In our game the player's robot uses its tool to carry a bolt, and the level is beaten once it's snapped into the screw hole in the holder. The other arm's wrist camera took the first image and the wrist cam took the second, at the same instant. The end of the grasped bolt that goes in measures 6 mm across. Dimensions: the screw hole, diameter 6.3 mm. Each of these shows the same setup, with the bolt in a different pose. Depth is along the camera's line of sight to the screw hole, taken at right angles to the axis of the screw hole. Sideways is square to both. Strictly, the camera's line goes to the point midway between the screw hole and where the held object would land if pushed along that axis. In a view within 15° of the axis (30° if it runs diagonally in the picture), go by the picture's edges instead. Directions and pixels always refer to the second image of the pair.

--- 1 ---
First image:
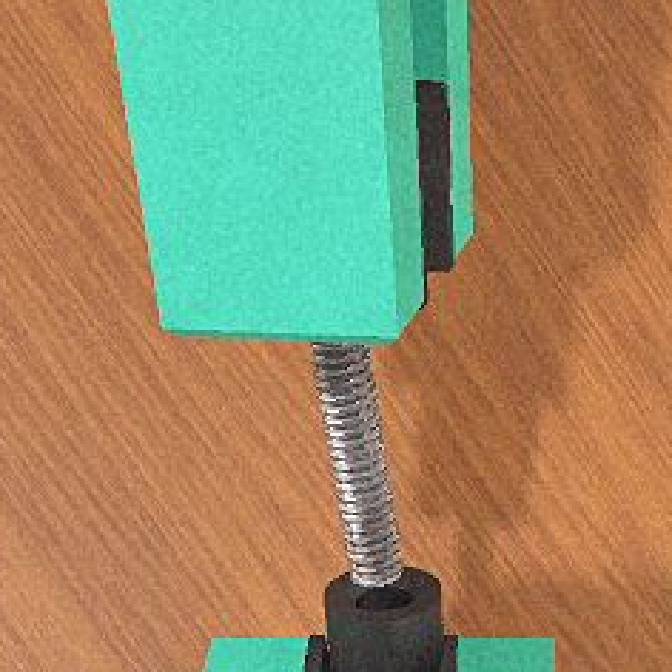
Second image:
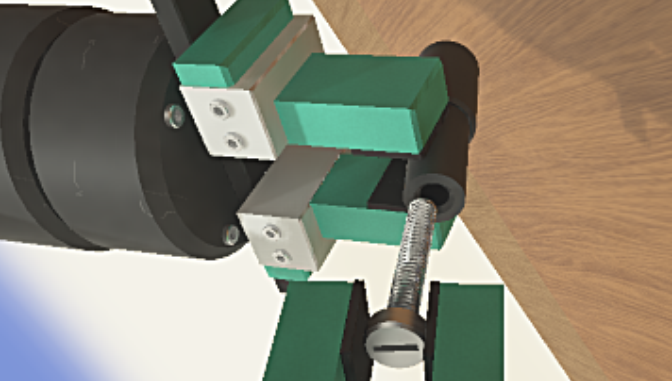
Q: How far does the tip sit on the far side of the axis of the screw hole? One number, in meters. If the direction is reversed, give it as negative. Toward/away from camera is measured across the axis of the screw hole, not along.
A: 0.0004
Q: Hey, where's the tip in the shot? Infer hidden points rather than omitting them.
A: (423, 209)
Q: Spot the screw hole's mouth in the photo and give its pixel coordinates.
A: (434, 198)

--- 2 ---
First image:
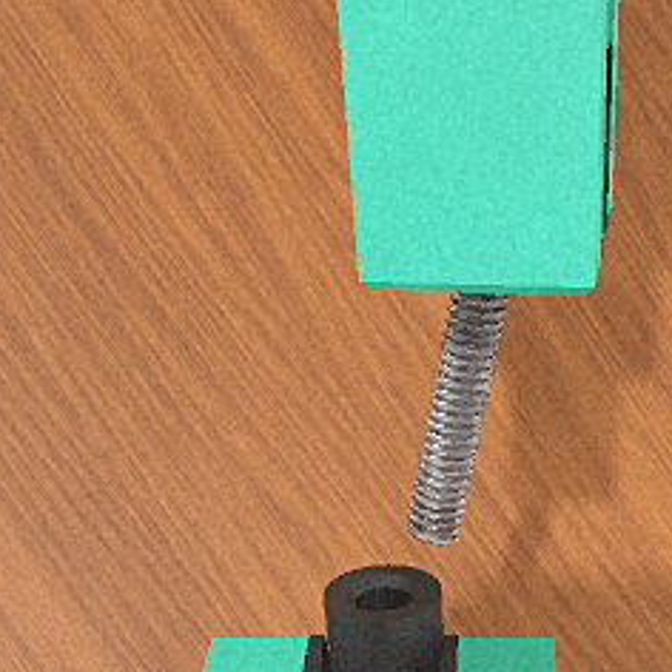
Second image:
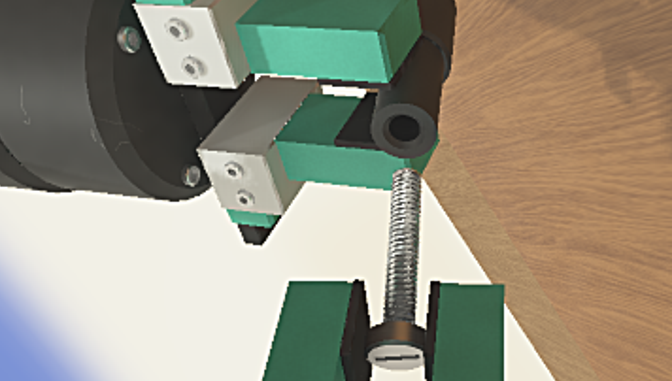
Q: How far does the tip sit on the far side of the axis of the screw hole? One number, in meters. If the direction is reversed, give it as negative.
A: 0.0054
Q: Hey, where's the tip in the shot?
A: (407, 176)
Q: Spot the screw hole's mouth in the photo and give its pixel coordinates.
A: (403, 131)

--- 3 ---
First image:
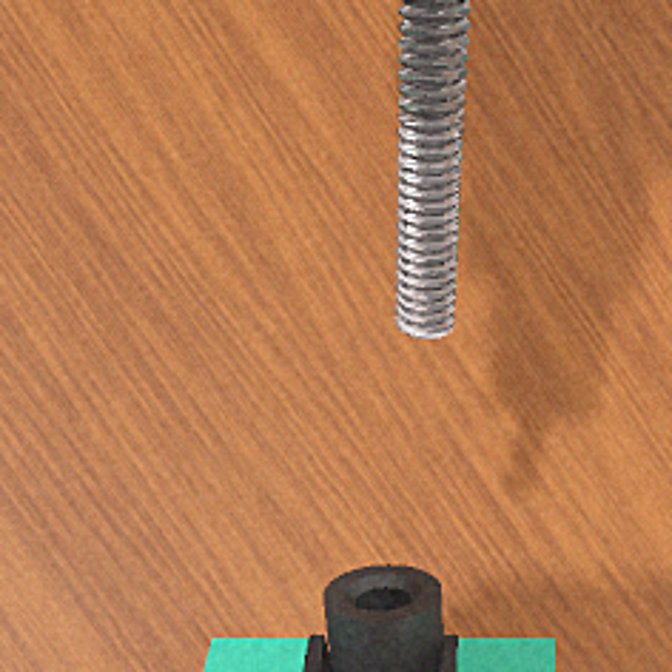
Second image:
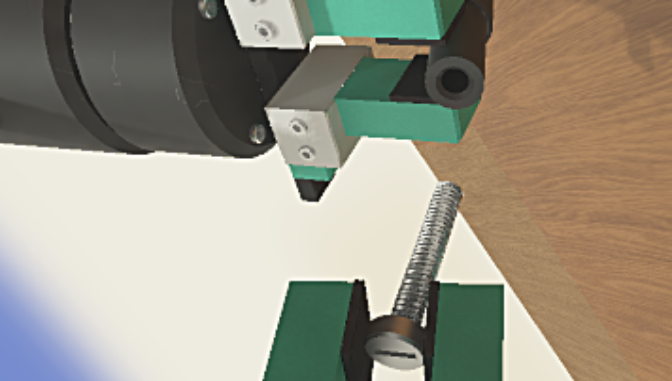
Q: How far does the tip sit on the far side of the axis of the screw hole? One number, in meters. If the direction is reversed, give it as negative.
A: 0.0061
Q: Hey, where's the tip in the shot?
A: (449, 190)
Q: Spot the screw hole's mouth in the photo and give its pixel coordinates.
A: (454, 83)

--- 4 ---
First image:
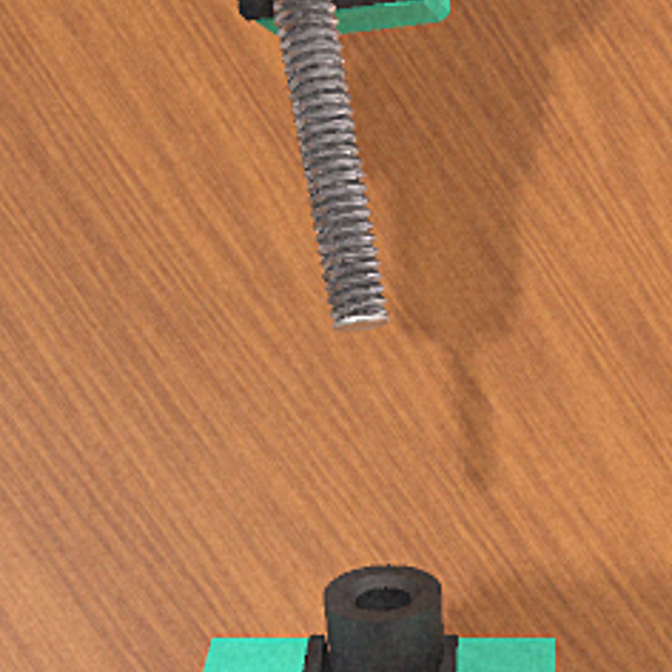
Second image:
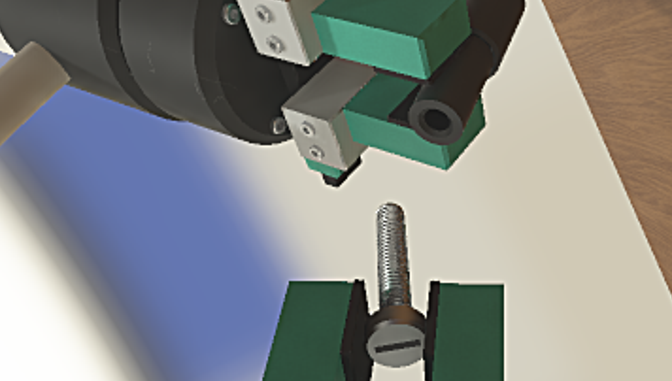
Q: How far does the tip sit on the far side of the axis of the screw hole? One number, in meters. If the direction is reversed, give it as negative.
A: 0.0000
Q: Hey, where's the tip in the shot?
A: (390, 214)
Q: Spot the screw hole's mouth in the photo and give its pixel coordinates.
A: (435, 123)

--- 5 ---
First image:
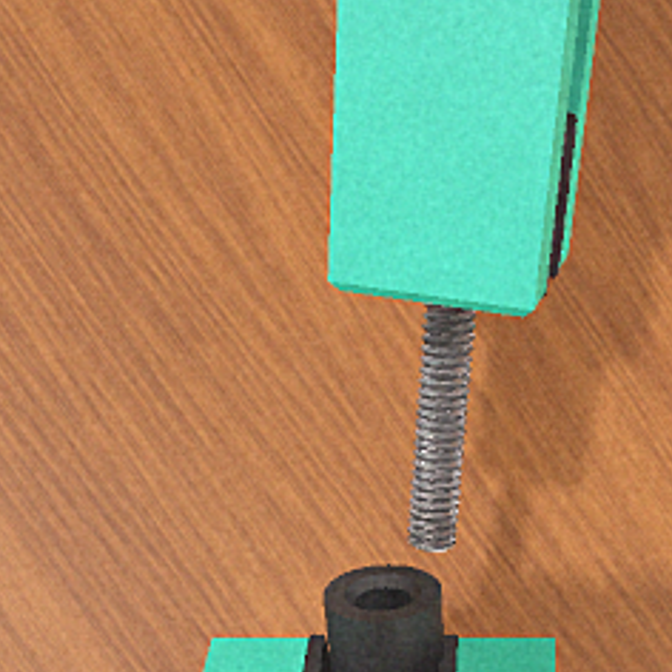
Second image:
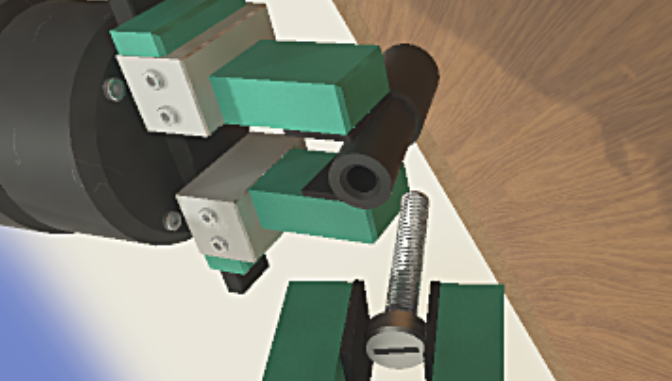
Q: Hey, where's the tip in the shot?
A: (415, 200)
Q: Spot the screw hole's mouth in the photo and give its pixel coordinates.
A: (360, 182)

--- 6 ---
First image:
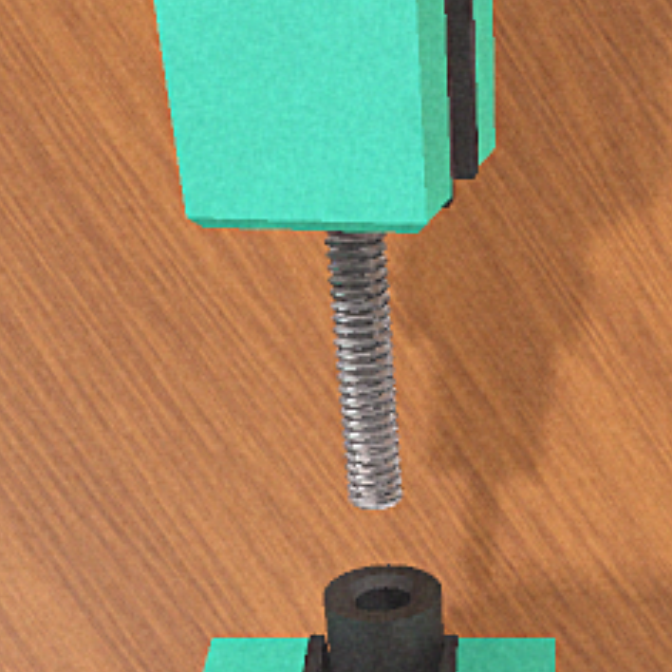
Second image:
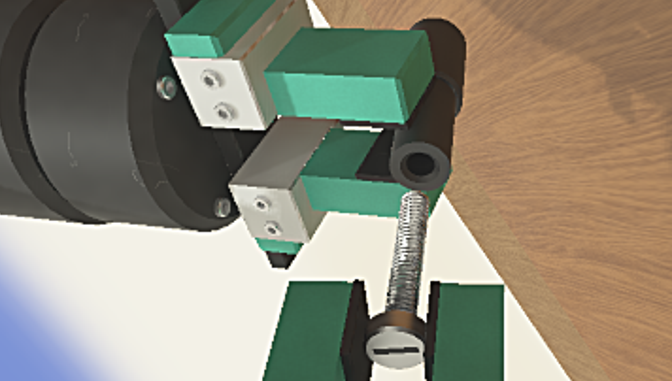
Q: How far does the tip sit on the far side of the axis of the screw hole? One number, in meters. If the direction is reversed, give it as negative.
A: 0.0000
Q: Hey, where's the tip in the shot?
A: (415, 200)
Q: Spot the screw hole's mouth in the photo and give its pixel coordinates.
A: (419, 167)
